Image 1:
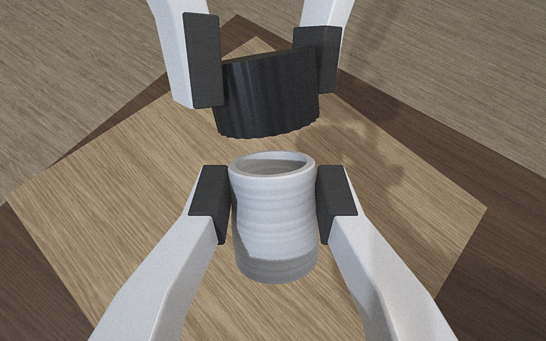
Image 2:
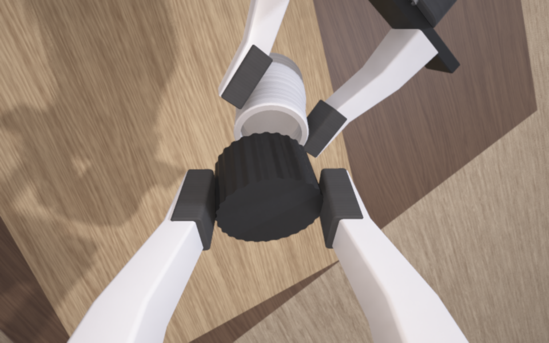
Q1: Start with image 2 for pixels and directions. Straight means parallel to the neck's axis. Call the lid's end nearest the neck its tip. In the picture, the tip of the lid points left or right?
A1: left
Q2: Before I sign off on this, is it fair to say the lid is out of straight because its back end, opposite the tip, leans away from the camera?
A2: No
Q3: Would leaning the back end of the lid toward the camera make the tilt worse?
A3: Yes
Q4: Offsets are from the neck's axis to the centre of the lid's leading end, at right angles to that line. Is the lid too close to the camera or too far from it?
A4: Too far
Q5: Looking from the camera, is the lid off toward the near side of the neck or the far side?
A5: Far side
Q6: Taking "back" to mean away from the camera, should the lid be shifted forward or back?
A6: forward
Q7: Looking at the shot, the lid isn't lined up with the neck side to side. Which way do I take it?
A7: Right
